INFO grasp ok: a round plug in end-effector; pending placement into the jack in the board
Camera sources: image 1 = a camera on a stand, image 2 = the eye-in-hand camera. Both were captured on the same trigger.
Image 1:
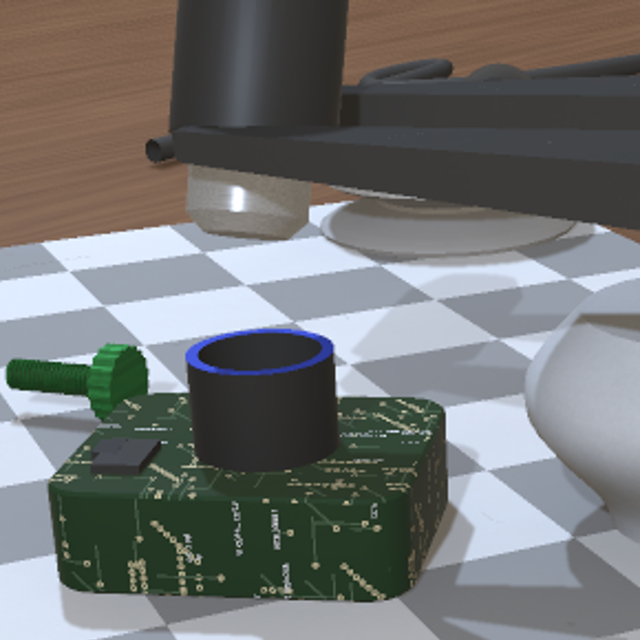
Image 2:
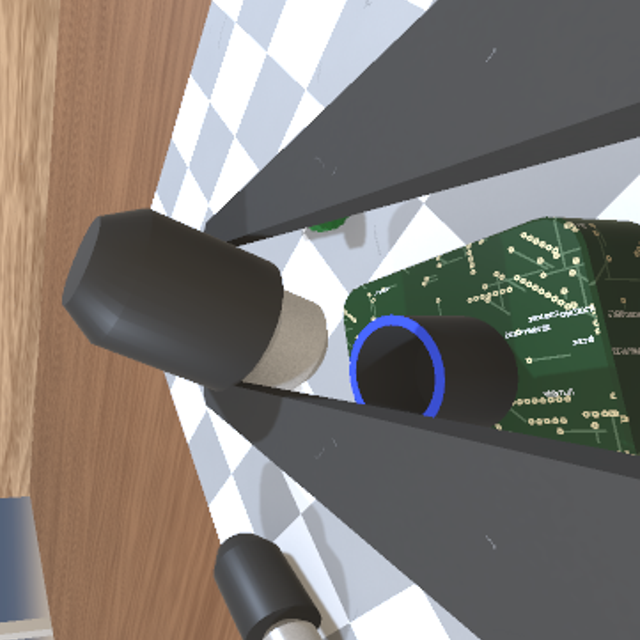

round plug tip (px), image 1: (245, 235)
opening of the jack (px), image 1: (259, 351)
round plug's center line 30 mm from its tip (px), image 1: (261, 30)
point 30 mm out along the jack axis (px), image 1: (244, 150)
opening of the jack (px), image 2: (392, 374)
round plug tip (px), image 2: (303, 352)
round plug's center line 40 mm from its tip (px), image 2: (106, 271)
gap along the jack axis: 16.3 mm
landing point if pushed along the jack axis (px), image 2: (379, 351)
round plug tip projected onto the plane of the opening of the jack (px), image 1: (254, 341)
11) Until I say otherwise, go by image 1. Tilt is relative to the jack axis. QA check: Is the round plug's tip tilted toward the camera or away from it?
The tip is tilted 19° toward the camera.
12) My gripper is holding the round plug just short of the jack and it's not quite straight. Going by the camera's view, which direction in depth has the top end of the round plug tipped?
Away from the camera
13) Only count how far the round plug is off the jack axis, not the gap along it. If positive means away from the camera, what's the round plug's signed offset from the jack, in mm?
+5.1 mm
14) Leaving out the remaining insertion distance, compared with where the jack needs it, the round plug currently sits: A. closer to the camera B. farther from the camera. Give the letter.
B
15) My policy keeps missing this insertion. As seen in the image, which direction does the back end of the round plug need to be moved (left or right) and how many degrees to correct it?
Left, 9 degrees
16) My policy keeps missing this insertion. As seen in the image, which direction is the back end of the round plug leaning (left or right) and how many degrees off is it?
Right, 9 degrees
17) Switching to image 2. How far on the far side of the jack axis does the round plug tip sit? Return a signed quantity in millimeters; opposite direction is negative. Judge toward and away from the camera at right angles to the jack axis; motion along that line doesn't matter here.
2.6
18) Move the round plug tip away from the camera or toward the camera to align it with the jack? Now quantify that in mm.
toward, 2.6 mm
